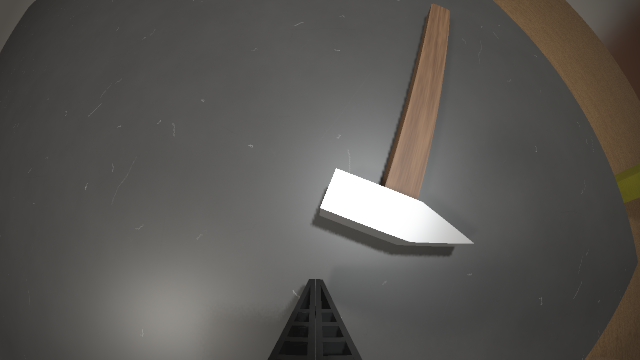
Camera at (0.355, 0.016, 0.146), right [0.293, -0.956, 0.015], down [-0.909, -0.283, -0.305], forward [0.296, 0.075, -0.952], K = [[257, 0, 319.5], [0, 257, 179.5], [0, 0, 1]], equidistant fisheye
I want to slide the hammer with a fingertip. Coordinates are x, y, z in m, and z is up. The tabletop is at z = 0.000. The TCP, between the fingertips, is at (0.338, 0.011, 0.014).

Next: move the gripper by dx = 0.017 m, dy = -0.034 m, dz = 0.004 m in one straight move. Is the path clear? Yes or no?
Yes

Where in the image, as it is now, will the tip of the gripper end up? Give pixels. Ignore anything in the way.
(391, 279)

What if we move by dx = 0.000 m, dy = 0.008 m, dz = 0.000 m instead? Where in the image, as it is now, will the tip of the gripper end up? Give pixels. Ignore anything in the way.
(299, 289)

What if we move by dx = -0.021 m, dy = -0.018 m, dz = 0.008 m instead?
(338, 344)
